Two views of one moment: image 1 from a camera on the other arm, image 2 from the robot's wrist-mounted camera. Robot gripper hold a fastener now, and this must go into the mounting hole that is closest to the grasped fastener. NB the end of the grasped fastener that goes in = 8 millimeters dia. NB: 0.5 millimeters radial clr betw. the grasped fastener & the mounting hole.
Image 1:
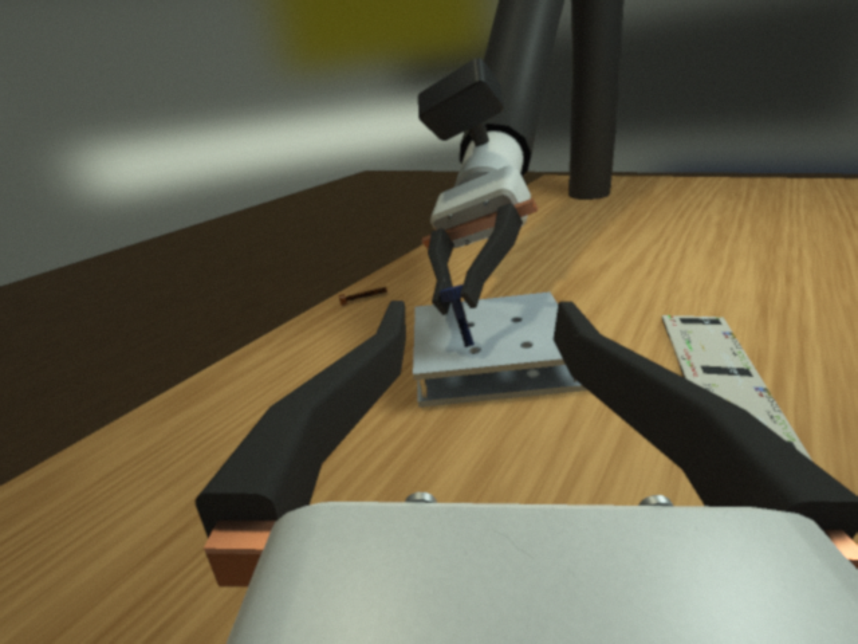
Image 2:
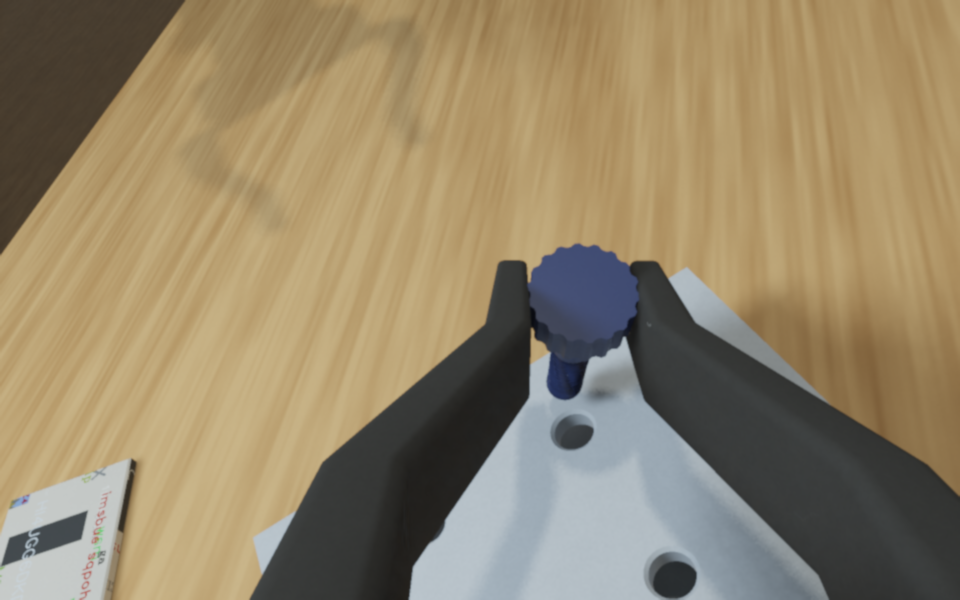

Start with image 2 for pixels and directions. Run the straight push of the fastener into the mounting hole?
No. Swing the fastener's upper end 13 degrees left and 20 degrees away from the camera, pivoting on its leading end. Shift the fastener 2.8 mm left and 6.3 mm toward the camera. Then slide it straight in.
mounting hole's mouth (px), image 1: (474, 349)
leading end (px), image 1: (469, 345)
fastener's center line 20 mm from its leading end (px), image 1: (461, 319)
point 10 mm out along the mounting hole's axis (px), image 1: (473, 338)
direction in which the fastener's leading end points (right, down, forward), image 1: [0.30, 0.95, 0.13]
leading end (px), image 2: (564, 384)
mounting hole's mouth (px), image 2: (573, 429)
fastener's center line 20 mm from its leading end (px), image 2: (571, 347)
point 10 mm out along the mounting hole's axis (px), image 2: (560, 405)
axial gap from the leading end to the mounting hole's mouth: 8.0 mm
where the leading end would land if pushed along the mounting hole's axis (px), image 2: (573, 403)
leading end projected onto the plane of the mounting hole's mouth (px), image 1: (470, 354)
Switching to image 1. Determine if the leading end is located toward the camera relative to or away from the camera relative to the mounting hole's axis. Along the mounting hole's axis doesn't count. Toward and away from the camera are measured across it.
toward
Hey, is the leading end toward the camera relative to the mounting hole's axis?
yes
